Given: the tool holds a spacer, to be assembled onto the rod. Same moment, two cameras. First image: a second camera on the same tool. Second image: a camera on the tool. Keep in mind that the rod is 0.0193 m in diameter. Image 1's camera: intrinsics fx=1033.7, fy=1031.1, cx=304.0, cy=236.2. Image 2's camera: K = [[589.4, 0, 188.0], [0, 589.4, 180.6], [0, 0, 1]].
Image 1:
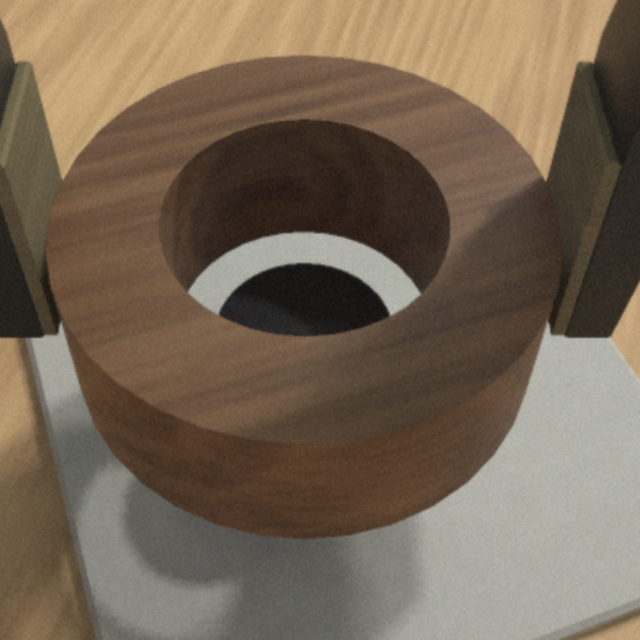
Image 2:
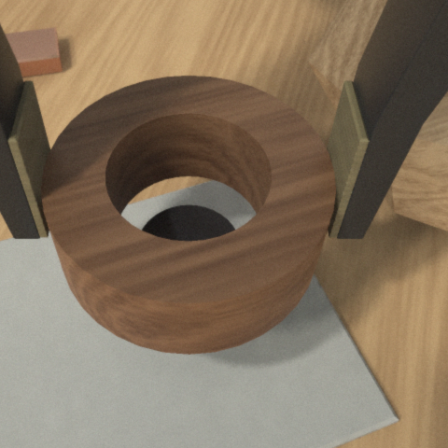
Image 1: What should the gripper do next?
It's lined up and straight, so slide it straight on.
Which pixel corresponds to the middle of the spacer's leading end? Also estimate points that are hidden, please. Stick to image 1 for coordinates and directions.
[303, 328]
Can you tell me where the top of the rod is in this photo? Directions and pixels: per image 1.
[304, 332]
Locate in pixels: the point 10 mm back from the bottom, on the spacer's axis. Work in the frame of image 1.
[304, 267]
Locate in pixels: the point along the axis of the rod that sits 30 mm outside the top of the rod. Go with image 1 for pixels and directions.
[305, 128]
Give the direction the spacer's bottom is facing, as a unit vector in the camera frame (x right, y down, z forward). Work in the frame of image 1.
[-0.01, 0.66, 0.75]
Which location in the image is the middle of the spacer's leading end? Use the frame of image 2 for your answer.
[188, 232]
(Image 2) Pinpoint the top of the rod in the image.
[188, 246]
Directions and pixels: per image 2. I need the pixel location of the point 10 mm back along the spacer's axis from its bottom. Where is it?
[188, 199]
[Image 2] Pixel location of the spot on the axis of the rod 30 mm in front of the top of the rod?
[188, 132]
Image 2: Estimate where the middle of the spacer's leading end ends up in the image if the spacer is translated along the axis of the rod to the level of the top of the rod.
[188, 240]
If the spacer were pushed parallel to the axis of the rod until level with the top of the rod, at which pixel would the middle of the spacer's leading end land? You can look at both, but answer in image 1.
[303, 342]
